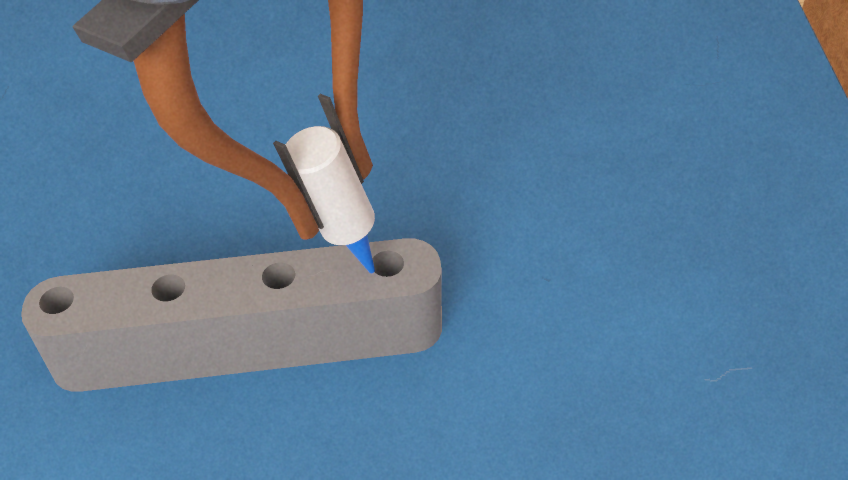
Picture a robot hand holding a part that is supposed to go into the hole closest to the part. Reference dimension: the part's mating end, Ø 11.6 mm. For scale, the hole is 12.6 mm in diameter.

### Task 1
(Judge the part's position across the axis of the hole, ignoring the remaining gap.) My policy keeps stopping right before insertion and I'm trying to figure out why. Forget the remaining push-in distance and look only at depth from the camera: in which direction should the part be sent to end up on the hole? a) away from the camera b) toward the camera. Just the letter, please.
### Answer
a
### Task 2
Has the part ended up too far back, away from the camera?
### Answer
No
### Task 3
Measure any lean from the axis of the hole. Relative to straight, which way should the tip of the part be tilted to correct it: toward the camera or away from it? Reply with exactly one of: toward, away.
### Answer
toward
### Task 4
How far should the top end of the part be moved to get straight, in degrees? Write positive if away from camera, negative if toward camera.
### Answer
+2°
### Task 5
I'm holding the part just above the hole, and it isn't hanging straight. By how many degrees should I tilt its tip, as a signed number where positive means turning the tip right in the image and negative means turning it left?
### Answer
-13°
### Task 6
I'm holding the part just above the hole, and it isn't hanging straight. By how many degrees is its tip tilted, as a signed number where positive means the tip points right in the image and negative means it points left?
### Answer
13°
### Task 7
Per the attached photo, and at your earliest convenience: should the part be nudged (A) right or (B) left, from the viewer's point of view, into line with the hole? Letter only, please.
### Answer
A
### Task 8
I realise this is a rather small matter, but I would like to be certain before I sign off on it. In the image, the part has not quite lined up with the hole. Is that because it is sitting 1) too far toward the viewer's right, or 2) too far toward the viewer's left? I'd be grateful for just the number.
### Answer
2
